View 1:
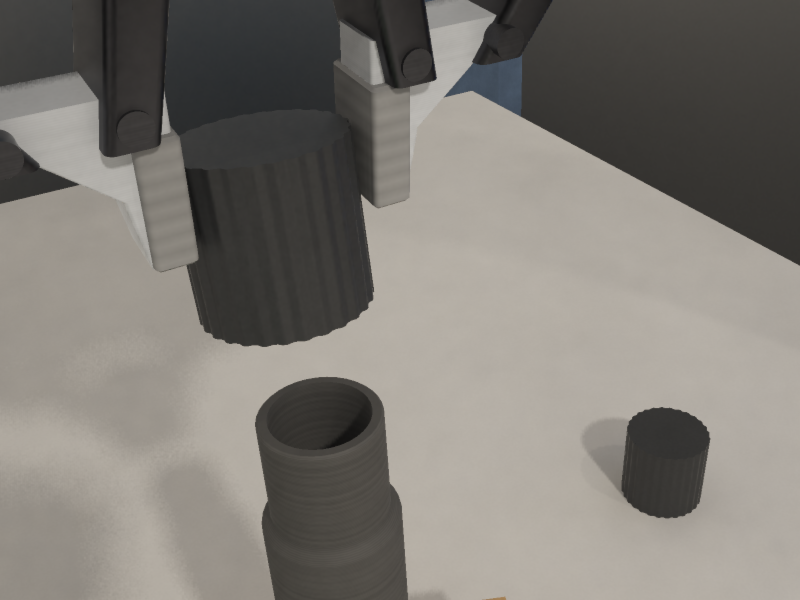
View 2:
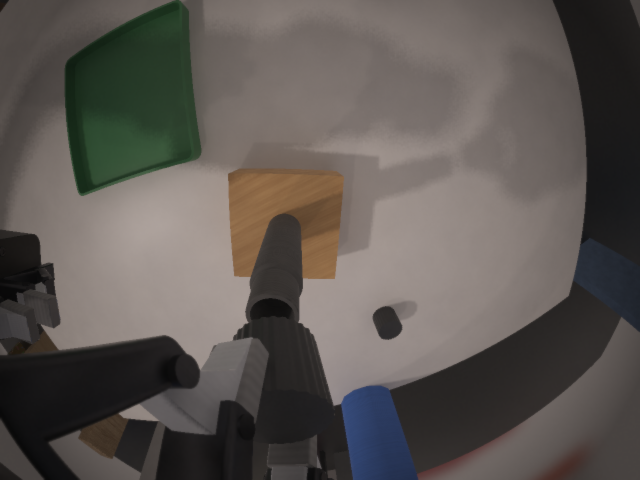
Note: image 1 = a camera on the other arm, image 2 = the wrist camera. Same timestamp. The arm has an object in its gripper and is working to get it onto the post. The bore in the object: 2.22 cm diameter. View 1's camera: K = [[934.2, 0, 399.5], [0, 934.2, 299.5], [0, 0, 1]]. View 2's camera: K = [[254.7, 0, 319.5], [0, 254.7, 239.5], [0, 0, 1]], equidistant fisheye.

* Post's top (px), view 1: [319, 414]
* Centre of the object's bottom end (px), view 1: [287, 302]
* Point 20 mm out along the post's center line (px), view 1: [306, 311]
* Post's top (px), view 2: [272, 316]
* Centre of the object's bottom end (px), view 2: [274, 350]
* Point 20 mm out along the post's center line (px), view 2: [267, 354]
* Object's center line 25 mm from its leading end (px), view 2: [279, 417]
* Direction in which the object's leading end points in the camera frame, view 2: [-0.18, -0.32, 0.93]
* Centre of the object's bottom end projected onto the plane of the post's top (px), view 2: [277, 310]
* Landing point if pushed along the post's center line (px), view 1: [301, 408]
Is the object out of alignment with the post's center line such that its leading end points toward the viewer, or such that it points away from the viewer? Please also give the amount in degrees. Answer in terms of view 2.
Away, 3 deg
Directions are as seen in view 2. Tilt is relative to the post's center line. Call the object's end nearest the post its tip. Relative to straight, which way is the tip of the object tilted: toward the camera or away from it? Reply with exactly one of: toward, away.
away
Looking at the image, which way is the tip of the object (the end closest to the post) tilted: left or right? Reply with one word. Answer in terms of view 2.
left
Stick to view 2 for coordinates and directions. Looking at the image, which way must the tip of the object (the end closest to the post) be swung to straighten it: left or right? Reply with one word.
right
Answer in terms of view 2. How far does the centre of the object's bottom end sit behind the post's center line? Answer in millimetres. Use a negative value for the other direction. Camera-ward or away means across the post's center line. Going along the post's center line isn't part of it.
-3.1
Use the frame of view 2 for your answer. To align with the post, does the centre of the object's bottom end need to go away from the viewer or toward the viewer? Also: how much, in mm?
Away, 3.1 mm
